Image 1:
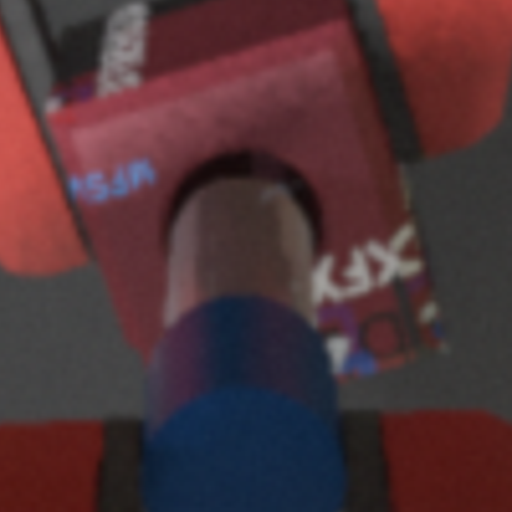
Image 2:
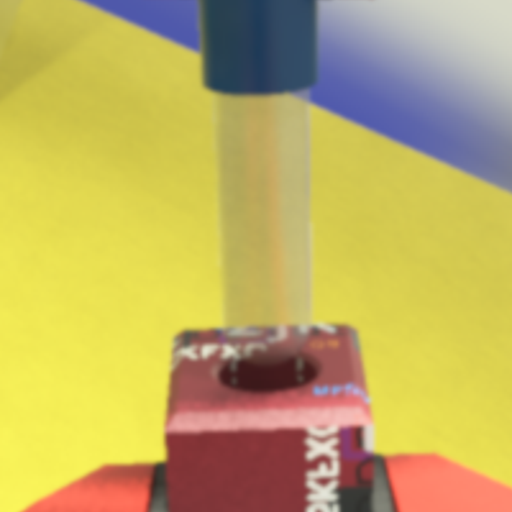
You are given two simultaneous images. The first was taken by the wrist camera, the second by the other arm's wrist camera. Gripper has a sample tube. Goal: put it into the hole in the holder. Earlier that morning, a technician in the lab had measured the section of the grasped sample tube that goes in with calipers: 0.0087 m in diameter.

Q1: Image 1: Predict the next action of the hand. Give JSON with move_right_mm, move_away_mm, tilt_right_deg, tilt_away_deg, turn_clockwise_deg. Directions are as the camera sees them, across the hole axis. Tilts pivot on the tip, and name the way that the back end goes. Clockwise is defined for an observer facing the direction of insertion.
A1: {"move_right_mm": 0.2, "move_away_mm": 0.5, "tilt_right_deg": 0, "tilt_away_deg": 0, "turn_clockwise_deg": 0}
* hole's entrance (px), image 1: [244, 227]
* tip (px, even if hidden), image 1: [240, 226]
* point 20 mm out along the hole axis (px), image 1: [247, 340]
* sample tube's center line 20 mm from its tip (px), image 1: [241, 339]
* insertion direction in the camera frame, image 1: [0.03, -0.42, 0.91]
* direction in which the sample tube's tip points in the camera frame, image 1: [0.04, -0.42, 0.91]
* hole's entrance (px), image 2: [267, 369]
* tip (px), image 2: [267, 360]
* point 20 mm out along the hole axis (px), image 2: [260, 168]
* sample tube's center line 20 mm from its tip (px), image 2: [262, 157]
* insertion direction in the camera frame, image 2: [0.04, 0.85, 0.53]
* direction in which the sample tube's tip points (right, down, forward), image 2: [0.04, 0.85, 0.53]
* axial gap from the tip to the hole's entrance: 1.2 mm
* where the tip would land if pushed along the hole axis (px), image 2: [268, 371]
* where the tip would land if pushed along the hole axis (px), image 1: [240, 220]
